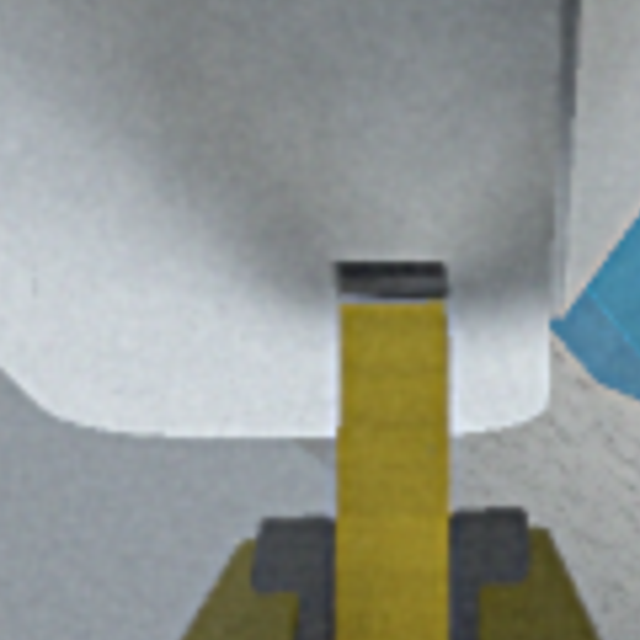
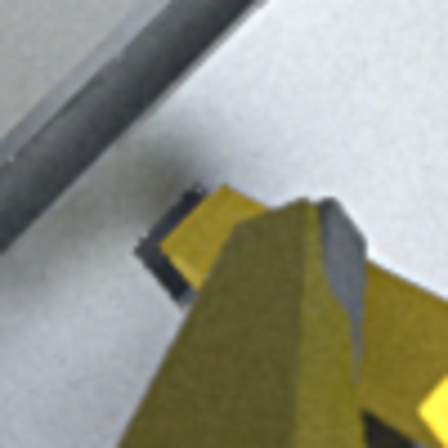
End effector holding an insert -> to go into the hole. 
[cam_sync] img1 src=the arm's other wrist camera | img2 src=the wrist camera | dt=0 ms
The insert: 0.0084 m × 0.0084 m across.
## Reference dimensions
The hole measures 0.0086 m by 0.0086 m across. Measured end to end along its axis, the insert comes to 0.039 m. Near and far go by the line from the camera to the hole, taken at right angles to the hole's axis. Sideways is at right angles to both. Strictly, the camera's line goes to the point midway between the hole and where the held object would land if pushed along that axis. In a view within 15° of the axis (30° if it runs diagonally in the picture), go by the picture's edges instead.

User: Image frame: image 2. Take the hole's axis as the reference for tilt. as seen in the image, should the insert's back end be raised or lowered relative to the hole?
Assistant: it should be raised.
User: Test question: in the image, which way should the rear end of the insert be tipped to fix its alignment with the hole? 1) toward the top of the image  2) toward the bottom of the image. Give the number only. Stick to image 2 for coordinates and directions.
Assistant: 1
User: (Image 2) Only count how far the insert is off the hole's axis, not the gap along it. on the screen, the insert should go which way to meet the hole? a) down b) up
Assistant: a
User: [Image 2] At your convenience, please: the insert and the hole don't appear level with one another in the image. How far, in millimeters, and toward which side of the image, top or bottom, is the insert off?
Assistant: Toward the top, 1.4 mm
